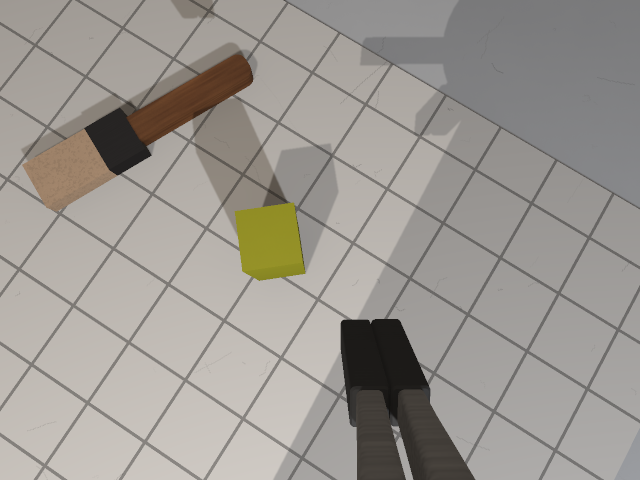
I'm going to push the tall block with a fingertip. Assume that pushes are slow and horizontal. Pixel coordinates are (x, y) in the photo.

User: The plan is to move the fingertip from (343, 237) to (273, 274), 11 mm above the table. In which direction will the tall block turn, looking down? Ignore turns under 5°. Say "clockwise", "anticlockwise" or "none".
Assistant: clockwise
